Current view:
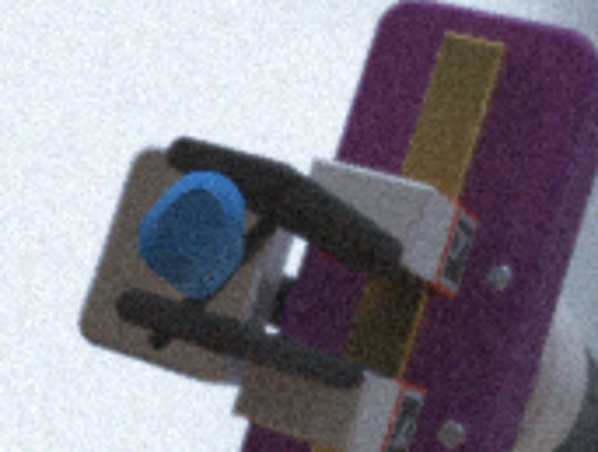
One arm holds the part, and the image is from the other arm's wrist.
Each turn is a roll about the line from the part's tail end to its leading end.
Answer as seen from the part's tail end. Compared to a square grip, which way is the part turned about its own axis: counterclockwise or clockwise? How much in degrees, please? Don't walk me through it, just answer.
Counterclockwise, 26°
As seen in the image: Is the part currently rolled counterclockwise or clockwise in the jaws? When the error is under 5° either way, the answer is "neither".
Clockwise
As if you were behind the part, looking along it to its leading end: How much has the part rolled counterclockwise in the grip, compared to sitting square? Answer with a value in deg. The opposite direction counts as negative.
26
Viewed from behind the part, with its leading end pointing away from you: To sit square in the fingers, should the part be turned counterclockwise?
No
